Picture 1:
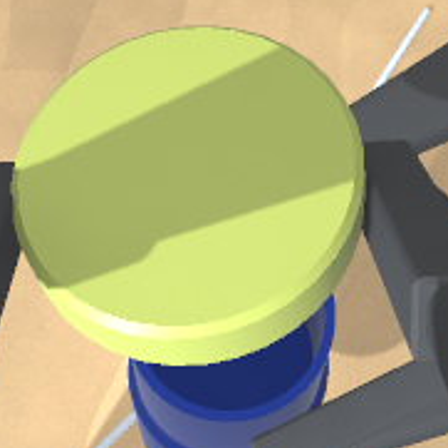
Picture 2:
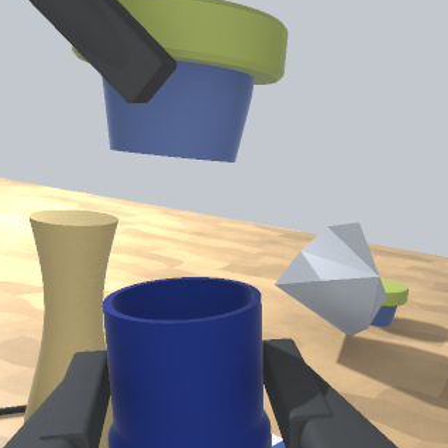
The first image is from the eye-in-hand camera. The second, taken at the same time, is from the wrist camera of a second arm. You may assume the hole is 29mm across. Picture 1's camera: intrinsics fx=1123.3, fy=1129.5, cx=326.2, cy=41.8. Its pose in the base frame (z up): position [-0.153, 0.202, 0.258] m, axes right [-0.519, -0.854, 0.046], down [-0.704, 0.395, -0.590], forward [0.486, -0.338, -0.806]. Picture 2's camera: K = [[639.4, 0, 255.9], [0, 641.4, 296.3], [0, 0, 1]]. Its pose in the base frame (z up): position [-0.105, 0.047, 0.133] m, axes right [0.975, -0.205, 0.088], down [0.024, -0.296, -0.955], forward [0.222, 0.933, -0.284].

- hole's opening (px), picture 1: (231, 313)
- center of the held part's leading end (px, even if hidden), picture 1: (211, 261)
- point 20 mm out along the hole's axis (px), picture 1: (233, 270)
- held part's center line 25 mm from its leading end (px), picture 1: (188, 167)
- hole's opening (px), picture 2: (182, 297)
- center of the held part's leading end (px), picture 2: (173, 156)
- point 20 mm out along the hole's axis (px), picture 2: (177, 199)
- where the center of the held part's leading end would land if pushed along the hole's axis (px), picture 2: (181, 293)
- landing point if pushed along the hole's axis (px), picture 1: (212, 323)
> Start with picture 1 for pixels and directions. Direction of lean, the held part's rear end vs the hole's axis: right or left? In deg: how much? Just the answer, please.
left, 6.1°
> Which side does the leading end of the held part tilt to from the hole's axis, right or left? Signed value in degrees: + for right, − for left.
6.1
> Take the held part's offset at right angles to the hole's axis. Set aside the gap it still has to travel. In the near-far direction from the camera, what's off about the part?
It's too near the camera.
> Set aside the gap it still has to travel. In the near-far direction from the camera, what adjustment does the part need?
Move it farther from the camera.
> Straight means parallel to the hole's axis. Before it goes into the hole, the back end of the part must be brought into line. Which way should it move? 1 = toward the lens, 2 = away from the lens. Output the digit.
1
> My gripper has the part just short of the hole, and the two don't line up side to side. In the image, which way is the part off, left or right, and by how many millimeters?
Left, 2.9 mm
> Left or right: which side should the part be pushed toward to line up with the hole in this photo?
right
